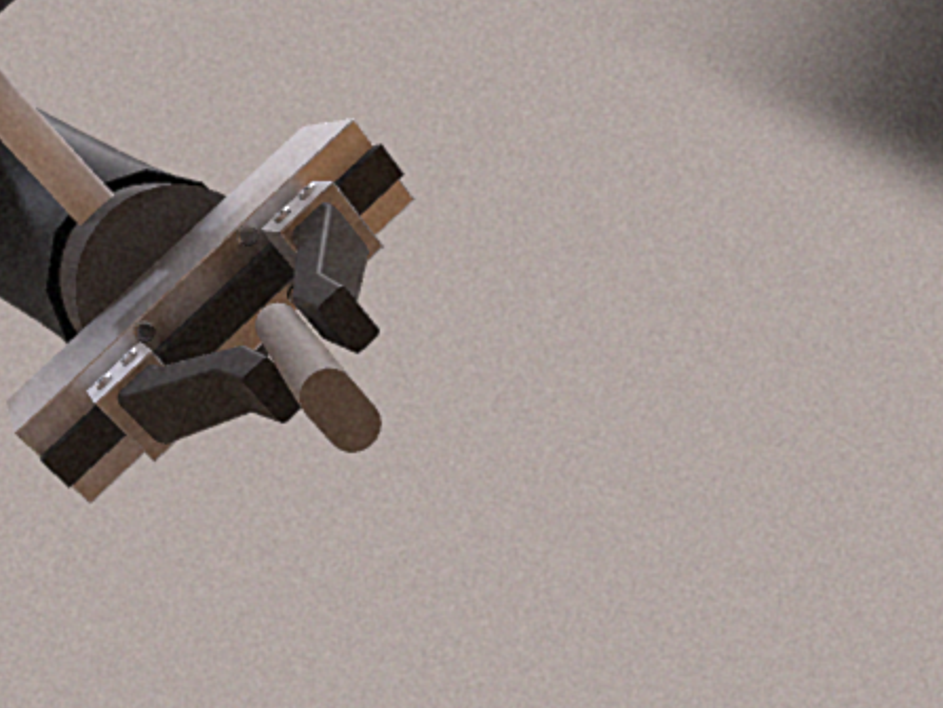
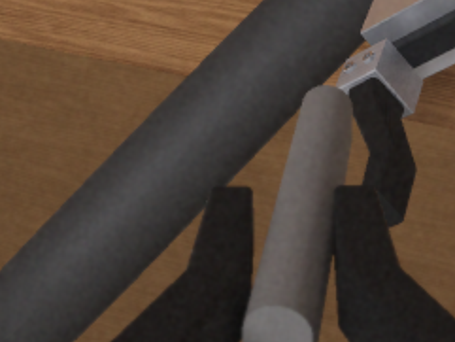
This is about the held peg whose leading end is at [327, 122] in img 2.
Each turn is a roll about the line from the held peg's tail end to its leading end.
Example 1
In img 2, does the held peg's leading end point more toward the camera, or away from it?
Away
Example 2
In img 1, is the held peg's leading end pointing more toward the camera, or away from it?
Toward
